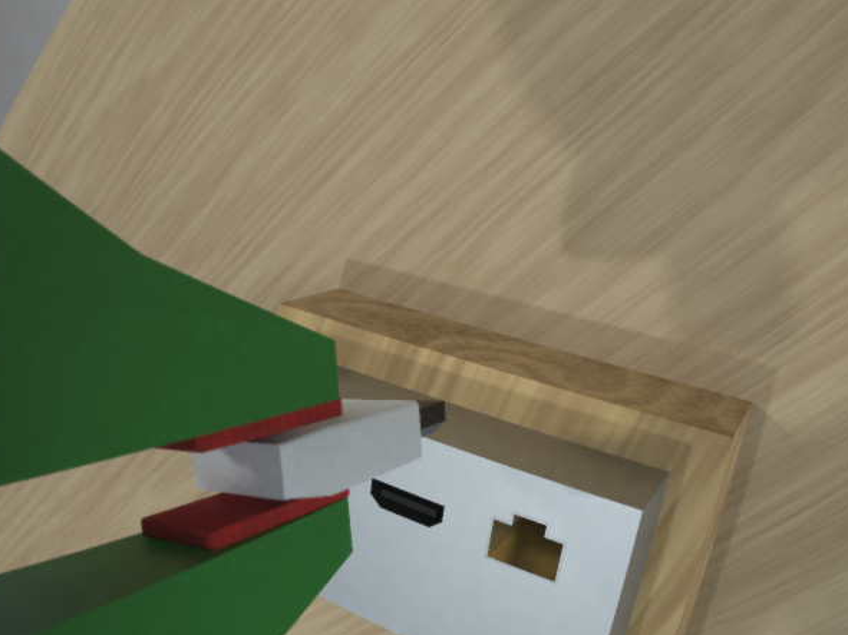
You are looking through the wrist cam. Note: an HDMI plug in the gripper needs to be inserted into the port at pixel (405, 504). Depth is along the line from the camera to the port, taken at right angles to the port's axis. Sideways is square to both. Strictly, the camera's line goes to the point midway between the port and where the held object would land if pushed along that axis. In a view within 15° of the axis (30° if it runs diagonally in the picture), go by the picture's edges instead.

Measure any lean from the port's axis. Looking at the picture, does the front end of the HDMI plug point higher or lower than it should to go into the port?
lower
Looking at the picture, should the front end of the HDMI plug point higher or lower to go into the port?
higher
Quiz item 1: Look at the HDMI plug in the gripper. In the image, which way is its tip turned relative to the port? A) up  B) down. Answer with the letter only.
B
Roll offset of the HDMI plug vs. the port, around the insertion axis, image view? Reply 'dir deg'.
ccw 16
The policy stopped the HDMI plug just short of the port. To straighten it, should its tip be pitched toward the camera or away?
Its tip should be pitched toward the camera.
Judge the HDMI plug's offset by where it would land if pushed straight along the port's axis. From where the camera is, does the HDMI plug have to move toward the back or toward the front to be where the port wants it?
back
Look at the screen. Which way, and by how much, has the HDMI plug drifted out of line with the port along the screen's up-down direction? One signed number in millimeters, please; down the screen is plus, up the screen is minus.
-12 mm
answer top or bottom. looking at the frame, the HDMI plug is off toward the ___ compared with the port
top
